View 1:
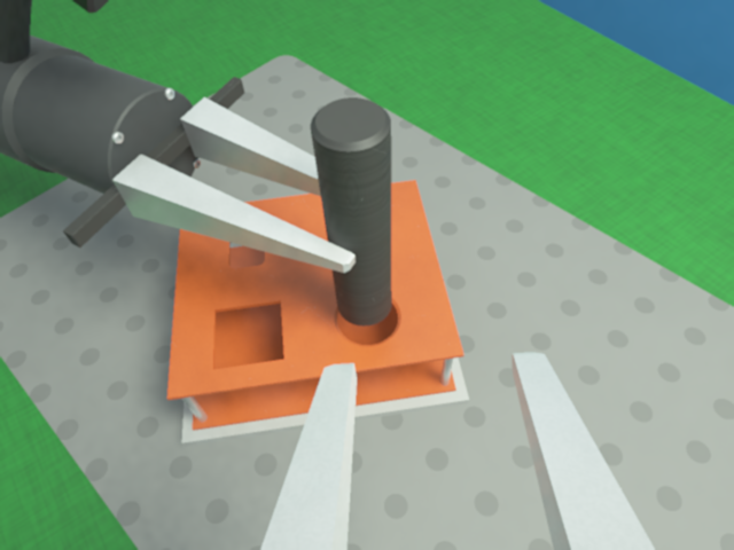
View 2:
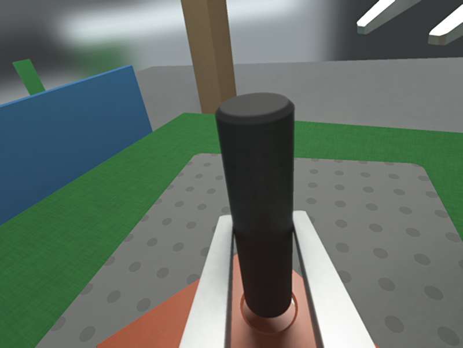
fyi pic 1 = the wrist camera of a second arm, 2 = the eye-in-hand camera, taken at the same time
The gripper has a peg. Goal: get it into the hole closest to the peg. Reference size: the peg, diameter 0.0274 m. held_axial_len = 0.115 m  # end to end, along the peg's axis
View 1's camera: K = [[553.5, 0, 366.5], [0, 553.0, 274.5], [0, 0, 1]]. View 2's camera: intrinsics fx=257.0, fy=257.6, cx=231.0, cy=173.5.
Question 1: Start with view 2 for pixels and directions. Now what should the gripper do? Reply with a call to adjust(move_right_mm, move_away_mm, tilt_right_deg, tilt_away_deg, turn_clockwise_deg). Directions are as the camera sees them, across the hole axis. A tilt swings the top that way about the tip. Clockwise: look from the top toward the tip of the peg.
adjust(0.0, 1.2, 0, 0, 0)
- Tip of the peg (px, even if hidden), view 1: (364, 304)
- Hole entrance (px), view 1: (367, 316)
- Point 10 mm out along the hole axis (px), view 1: (366, 306)
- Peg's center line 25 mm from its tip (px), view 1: (362, 275)
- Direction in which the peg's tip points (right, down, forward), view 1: [0.04, 0.58, 0.81]
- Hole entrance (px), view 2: (268, 304)
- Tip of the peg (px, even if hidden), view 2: (268, 296)
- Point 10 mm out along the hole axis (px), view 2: (267, 294)
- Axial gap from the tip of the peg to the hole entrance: 11 mm
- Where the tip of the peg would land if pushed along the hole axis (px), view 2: (268, 306)
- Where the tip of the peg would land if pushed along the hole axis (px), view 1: (365, 315)
